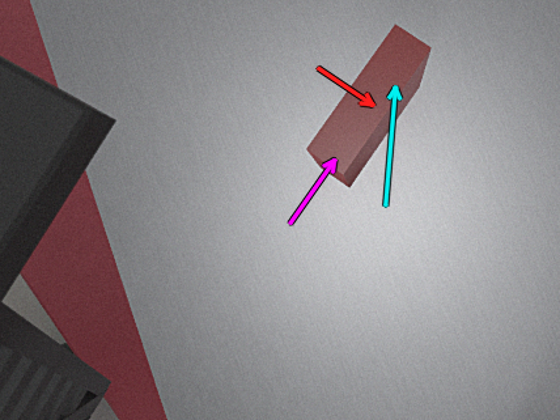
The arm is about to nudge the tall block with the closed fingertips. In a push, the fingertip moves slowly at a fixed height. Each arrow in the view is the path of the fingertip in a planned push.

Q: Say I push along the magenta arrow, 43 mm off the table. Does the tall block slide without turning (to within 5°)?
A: Yes.

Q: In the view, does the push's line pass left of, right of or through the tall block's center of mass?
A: Through it

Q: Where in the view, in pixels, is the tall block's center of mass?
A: [370, 114]

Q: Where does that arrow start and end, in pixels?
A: From [290, 222] to [334, 160]
